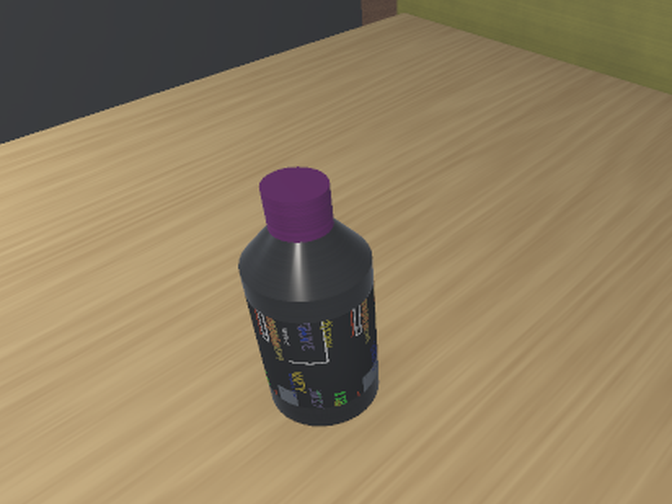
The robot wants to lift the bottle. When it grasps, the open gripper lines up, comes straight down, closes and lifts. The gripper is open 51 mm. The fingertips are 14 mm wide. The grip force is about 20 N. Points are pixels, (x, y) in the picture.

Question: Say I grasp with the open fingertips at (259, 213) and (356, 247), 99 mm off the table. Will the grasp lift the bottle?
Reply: Yes.
